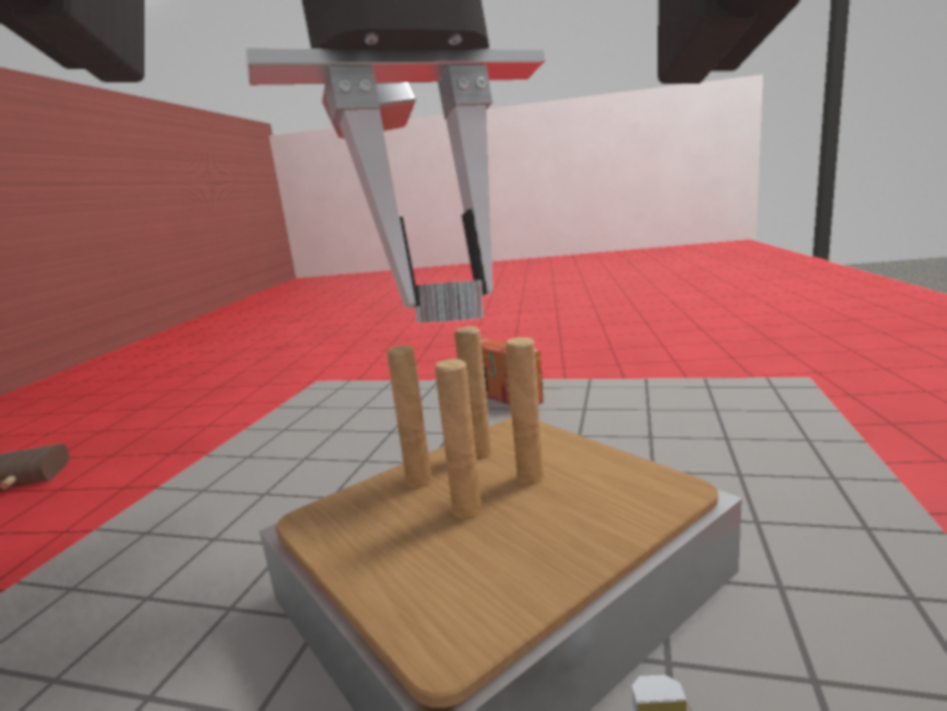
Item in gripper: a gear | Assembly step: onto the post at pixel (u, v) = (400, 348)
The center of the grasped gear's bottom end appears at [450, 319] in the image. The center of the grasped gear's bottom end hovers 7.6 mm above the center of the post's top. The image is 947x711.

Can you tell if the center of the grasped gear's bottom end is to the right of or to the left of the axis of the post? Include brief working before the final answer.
Bottom at [450, 319], post at [400, 348]
Gap along the axis ≈ 7.6 mm
Pushed straight on, it lands at [452, 336]
Its miss has a component of 53.0 px to the right
Scale that way ≈ 2.38 px/mm
Offset = 53.0 / 2.38 = 22.3 mm
Final answer: Right
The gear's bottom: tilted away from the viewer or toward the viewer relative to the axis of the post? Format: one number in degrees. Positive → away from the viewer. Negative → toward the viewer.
-10
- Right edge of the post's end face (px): [411, 347]
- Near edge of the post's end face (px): [400, 351]
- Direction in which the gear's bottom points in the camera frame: [0.07, 0.99, 0.11]
